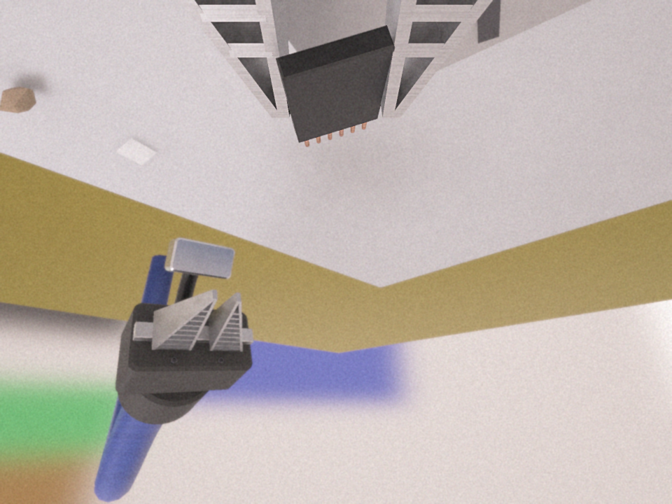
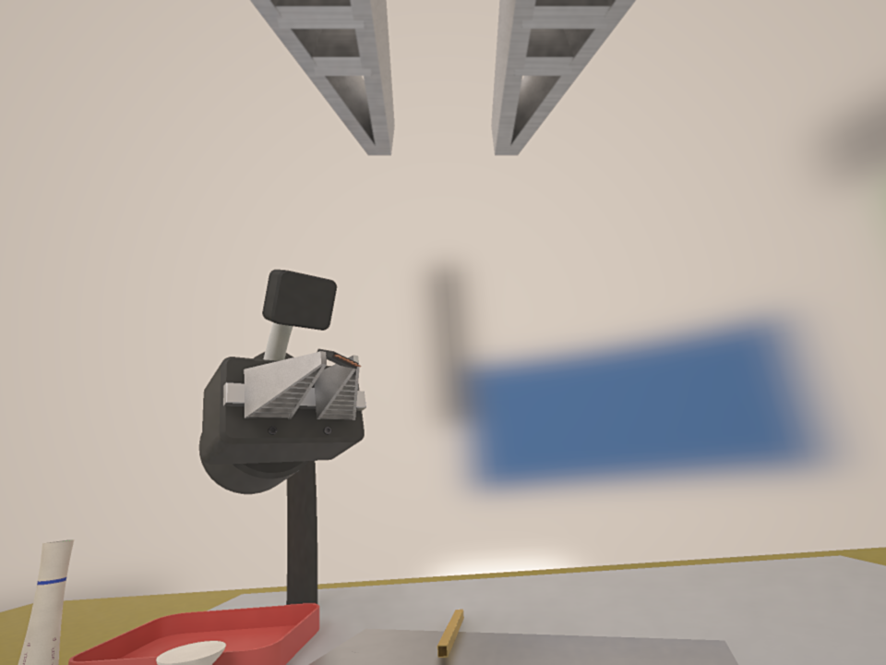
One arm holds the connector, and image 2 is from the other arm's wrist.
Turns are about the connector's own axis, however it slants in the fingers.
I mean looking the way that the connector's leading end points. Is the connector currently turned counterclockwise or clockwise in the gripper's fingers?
counterclockwise
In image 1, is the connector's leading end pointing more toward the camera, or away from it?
away
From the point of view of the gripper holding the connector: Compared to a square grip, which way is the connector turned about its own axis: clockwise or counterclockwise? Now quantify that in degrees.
18° counterclockwise
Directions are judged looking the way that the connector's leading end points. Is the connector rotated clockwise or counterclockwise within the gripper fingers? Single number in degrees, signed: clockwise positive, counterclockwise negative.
-18
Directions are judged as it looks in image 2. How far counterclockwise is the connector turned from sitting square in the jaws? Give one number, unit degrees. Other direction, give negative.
-18
